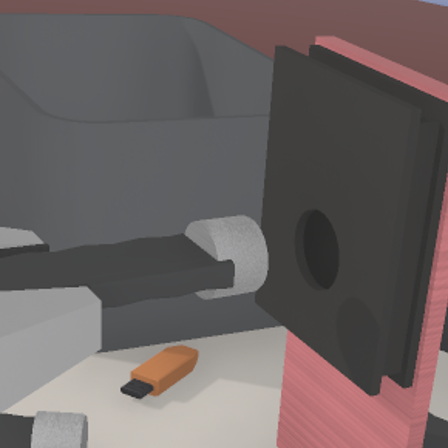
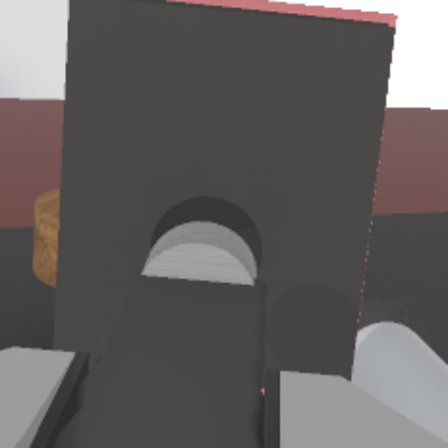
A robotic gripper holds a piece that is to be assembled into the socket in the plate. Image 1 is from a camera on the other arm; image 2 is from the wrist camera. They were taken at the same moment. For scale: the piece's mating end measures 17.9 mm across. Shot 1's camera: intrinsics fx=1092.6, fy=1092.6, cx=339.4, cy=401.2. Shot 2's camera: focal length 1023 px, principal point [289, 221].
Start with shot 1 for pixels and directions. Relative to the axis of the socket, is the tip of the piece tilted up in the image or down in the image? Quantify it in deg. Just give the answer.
Up, 0.4°
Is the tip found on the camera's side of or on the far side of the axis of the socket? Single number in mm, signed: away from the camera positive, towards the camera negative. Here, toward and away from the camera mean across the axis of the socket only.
-1.2
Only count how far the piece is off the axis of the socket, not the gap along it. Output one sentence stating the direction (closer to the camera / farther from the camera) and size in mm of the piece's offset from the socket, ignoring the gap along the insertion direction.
The piece is 1.2 mm closer to the camera.
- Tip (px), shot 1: [249, 253]
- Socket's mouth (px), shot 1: [316, 250]
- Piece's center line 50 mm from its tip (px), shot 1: [42, 284]
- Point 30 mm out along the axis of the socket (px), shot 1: [206, 266]
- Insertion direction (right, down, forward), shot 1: [0.83, -0.19, 0.53]
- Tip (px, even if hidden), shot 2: [201, 273]
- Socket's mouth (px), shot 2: [206, 250]
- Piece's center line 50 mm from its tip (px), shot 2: [171, 409]
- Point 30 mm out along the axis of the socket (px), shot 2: [193, 306]
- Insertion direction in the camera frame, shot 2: [-0.01, -0.26, 0.97]
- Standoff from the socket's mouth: 19.1 mm
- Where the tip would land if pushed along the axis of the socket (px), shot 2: [209, 240]
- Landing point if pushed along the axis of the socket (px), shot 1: [317, 243]
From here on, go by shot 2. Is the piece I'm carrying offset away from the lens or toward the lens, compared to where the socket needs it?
It's offset toward the lens.
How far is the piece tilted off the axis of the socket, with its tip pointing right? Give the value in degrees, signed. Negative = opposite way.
-0.2
